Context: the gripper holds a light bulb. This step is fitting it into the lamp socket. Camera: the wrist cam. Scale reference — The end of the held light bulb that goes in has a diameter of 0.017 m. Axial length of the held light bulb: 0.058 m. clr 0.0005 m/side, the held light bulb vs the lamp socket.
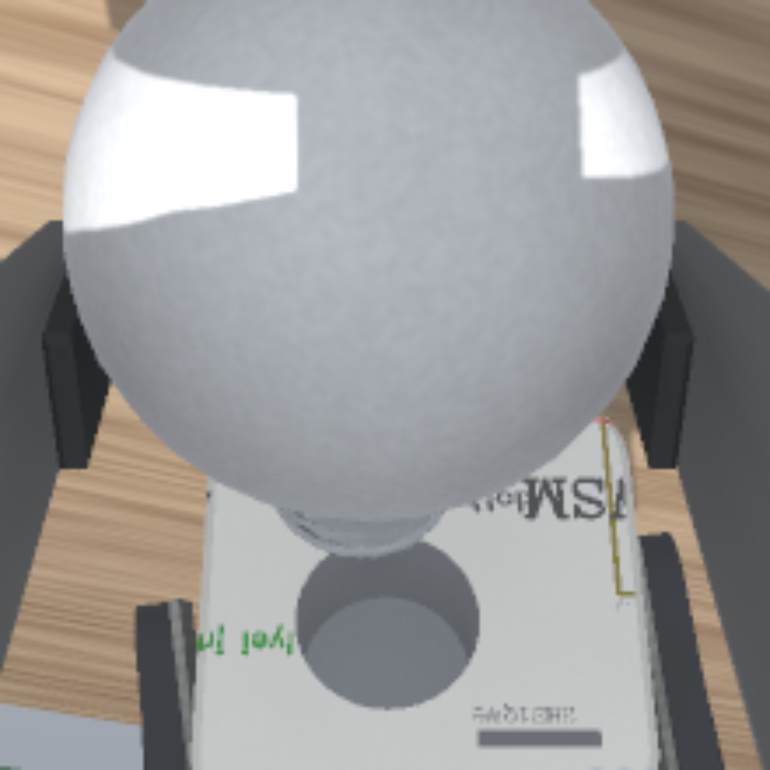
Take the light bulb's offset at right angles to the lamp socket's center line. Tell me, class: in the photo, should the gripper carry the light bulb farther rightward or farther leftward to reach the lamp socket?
It should carry it farther rightward.
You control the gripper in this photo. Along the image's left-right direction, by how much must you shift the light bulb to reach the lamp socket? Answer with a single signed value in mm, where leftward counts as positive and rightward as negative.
-2.6 mm
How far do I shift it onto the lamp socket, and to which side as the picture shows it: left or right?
2.6 mm to the right
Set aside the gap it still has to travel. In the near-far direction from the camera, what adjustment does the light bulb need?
Move it nearer the camera.
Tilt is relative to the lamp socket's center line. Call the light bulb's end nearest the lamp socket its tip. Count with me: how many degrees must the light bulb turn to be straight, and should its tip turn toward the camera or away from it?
2 degrees, toward the camera.
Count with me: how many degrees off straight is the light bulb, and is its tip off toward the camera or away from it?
2 degrees, away from the camera.
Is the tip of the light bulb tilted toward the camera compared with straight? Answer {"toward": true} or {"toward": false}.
{"toward": false}
